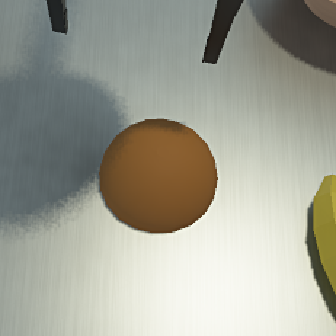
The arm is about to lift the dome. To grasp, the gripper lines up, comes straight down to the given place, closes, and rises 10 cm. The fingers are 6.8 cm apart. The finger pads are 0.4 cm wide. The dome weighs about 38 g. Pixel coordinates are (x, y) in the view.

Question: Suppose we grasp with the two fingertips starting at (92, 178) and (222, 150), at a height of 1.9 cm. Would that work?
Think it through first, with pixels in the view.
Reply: Way in: clear.
The fingers overlap it by 1.2 cm from their tips.
They meet a corner or a slope.
That's too steep for friction to hold.
Answer: No.
